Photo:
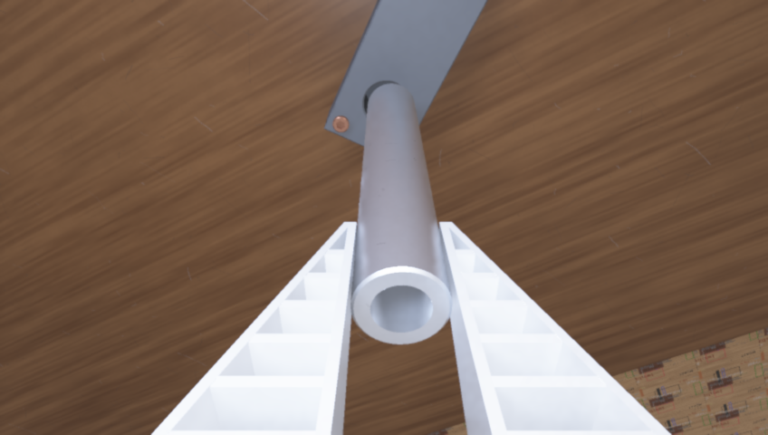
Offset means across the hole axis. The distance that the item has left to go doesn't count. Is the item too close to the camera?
Yes.

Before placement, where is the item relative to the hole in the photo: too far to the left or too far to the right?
It's too far to the right.
